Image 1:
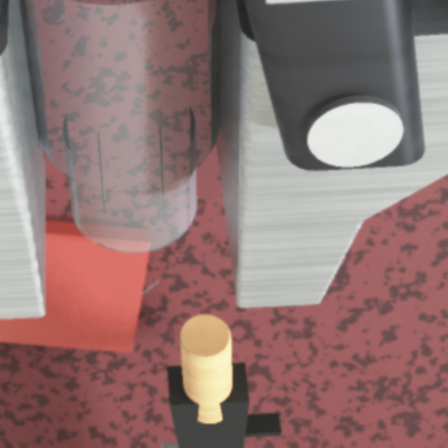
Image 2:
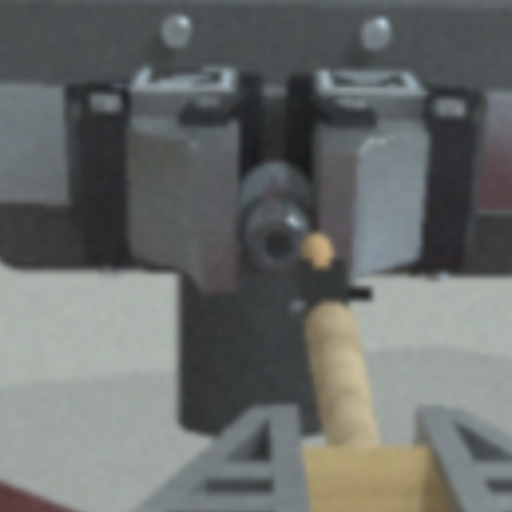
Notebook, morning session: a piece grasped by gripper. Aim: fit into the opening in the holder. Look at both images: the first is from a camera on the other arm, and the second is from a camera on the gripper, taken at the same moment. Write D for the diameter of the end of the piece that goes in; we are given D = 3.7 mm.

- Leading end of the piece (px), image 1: (205, 335)
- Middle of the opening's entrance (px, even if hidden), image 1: (133, 207)
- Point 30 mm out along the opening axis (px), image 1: (148, 432)
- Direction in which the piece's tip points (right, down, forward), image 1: [-0.14, -0.65, -0.75]
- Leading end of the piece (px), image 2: (315, 247)
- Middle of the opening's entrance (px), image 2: (277, 247)
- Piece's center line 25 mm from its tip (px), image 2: (331, 332)
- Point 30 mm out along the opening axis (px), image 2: (282, 326)
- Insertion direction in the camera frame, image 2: [0.01, -0.45, 0.89]
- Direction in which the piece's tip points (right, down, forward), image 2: [-0.02, -0.52, 0.86]
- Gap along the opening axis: 11 mm
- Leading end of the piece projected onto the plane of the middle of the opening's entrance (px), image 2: (312, 223)
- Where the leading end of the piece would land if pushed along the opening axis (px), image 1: (204, 242)
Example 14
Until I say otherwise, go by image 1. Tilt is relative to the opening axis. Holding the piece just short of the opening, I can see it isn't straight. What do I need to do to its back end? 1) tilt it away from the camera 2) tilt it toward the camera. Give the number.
2
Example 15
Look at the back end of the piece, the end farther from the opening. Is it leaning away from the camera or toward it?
Away
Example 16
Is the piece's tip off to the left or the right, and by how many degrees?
The left, 2°
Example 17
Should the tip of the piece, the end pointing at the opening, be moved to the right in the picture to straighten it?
Yes
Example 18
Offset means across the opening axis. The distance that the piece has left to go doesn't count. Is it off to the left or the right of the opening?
right
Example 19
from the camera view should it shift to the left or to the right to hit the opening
to the left
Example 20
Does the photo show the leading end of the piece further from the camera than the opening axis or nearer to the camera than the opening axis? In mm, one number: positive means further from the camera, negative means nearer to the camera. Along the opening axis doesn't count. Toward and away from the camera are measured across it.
-3
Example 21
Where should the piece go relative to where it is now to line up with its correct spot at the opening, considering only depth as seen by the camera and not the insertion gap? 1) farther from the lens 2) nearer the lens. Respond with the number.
1
